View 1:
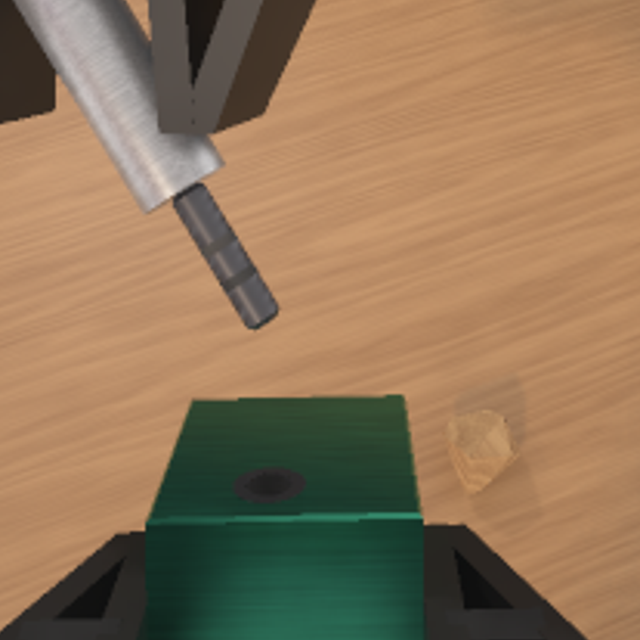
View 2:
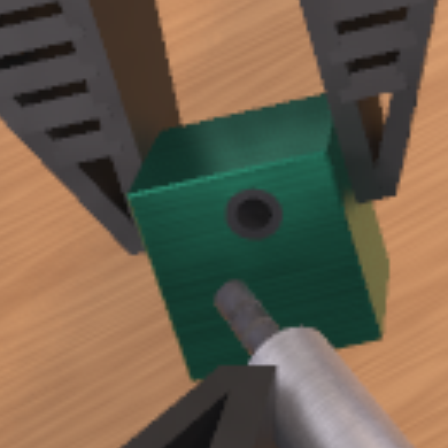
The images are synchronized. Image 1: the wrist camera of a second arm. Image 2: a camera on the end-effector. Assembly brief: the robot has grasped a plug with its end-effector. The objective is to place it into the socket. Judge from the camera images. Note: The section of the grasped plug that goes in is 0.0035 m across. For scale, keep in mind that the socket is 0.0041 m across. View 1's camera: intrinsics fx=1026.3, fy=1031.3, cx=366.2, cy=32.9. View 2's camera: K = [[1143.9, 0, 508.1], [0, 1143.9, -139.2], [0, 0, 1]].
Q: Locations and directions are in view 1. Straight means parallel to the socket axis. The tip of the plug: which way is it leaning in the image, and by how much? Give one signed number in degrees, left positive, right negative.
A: -31°

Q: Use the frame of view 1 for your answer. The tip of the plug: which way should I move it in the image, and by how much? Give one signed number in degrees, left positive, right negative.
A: 31°

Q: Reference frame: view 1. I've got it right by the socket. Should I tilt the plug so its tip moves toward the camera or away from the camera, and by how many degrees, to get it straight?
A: Tip away from the camera, 12°

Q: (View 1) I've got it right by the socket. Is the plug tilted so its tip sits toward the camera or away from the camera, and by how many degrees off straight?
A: Tip toward the camera, 12°
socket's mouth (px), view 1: (269,485)
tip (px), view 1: (266,322)
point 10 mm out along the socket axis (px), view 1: (267,376)
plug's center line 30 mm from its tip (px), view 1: (95,42)
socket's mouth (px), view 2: (253,214)
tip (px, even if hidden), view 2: (229,293)
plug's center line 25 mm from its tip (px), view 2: (340,442)
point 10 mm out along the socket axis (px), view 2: (237,264)
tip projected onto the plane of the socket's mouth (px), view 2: (254,214)
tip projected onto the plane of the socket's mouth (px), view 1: (269,484)

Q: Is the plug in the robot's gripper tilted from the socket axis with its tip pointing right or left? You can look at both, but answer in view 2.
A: left
